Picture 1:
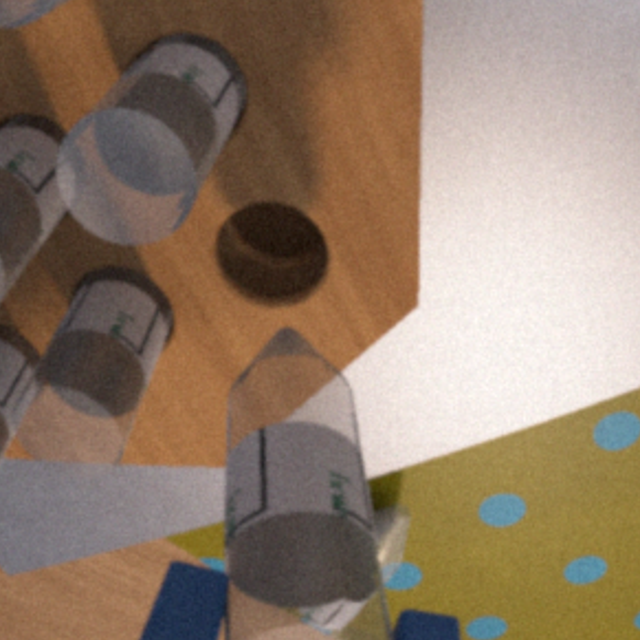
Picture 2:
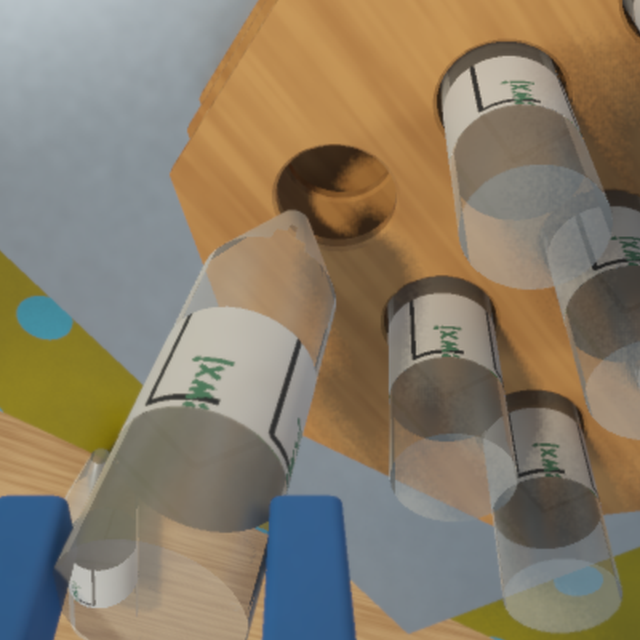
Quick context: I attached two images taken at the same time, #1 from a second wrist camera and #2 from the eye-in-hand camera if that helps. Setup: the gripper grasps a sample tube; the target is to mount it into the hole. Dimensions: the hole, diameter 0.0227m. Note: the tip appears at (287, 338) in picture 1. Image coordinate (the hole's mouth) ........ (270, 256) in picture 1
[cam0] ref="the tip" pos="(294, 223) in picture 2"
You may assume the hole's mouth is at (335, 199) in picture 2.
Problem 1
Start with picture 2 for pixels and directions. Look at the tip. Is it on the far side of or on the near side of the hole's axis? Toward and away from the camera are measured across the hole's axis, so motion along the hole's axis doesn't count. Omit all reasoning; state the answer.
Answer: near side

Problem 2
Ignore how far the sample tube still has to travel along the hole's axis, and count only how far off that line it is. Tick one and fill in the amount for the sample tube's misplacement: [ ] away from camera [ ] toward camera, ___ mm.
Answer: Toward camera, 5.7 mm

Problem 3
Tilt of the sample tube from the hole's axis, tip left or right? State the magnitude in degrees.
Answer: right, 7°

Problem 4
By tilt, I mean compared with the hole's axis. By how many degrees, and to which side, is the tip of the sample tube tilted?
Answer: 7° to the right
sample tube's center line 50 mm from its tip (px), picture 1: (301, 553)
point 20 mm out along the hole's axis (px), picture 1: (256, 311)
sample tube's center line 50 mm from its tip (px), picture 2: (204, 459)
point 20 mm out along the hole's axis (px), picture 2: (330, 265)
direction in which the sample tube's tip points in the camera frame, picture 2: [0.19, -0.46, 0.87]
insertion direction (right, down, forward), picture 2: [0.06, -0.47, 0.88]
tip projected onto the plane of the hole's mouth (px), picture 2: (302, 169)
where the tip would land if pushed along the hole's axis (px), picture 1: (296, 289)

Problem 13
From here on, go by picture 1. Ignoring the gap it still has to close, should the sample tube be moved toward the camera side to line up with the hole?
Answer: Yes
